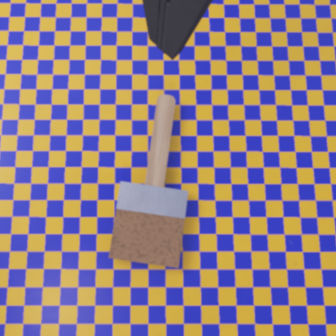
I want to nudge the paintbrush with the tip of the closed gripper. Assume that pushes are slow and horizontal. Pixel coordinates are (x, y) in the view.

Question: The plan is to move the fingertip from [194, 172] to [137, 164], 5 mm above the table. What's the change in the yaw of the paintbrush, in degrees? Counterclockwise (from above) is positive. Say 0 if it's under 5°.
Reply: 26
